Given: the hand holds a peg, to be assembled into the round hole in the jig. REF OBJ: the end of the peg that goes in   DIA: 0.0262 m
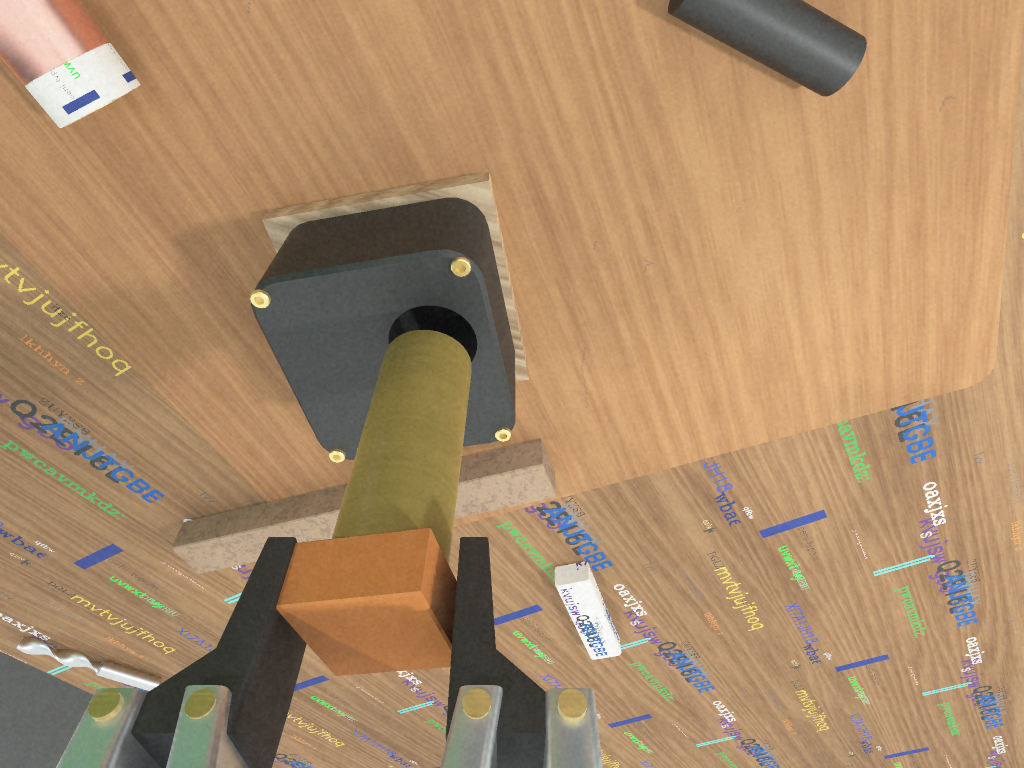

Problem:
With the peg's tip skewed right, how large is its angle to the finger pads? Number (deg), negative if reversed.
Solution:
+1

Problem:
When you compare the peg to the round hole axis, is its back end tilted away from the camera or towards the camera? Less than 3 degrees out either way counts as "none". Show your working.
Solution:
If it were straight, the peg would be seen about 38° from end-on
It's seen about 40° from end-on
Its back end leans 40 - 38 = 2° away from the camera, so its tip points towards the camera
Answer: none

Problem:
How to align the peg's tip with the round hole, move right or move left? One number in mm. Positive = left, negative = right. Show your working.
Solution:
Tip at (428, 365), round hole at (432, 343)
Gap along the axis ≈ 11.7 mm
Pushed straight in, it lands at (431, 342)
Its miss has a component of 1.1 px left
Scale that way ≈ 3.22 px/mm
Offset = 1.1 / 3.22 = 0.3 mm
Answer: -0.3
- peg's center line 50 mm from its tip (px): (401, 497)
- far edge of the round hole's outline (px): (427, 377)
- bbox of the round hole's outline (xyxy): [388, 305, 477, 378]
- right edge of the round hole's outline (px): (476, 351)
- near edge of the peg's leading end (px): (433, 330)
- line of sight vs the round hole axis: 36 degrees
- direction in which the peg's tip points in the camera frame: [0.03, -0.65, 0.76]
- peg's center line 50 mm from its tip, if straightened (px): (406, 492)
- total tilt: 3 degrees
